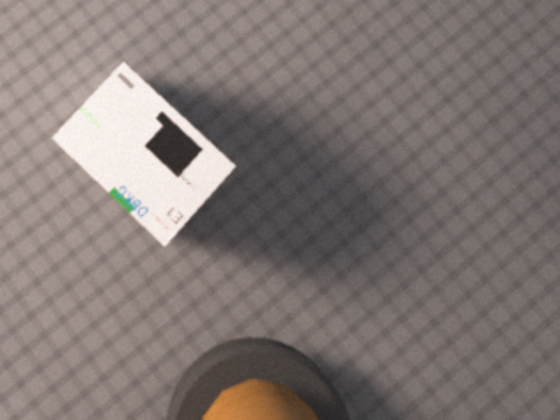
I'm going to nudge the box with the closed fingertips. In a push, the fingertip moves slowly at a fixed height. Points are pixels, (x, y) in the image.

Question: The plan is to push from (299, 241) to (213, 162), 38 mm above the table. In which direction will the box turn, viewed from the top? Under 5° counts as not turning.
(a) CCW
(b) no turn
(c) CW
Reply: a
